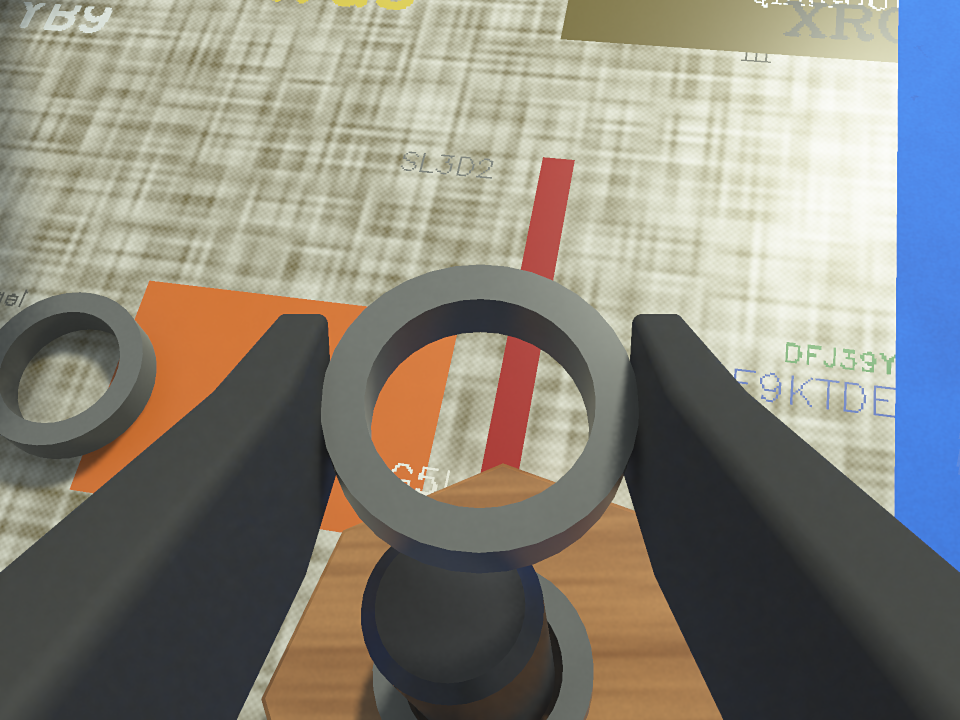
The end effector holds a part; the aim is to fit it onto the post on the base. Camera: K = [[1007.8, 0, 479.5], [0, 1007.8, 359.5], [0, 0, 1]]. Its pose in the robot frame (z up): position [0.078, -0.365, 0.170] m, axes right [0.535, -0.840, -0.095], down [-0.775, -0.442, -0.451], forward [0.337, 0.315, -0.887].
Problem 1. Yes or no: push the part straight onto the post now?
No. Tilt the part's tail end 5° left, pivoting on its bottom. Move the part 9.6 mm left and 14.0 mm toward the camera. Then push it straight on.
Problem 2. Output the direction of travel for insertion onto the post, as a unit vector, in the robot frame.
[0.00, 0.00, -1.00]
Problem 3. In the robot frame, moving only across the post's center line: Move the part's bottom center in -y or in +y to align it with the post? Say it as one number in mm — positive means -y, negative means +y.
+4.9
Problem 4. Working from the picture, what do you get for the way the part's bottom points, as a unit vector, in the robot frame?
[-0.06, 0.07, -1.00]
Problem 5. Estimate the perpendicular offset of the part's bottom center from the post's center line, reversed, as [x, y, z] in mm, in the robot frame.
[-16.2, -4.9, 0.0]
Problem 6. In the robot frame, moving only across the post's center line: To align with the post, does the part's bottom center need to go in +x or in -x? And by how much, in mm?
-x, 16.2 mm
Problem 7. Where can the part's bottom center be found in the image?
[480, 427]
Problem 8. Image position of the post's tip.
[449, 604]
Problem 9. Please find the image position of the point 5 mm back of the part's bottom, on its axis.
[480, 407]
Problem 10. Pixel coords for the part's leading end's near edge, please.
[531, 565]
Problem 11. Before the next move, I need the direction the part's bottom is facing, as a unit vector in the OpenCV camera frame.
[0.00, 0.47, 0.88]
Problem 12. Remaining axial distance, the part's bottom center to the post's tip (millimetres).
11.9 mm
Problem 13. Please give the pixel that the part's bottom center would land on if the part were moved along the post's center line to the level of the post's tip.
[489, 466]
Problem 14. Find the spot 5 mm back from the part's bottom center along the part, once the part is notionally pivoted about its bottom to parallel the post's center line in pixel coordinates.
[475, 408]
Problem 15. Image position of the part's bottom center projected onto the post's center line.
[435, 577]
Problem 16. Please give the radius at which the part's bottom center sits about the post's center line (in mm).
17.0 mm
